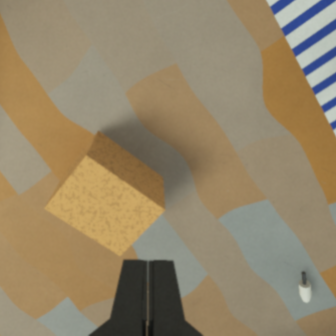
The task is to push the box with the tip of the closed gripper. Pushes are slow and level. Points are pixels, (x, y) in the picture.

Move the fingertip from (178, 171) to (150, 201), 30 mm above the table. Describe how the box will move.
It slides, and turns clockwise by about 20° (seen from above).
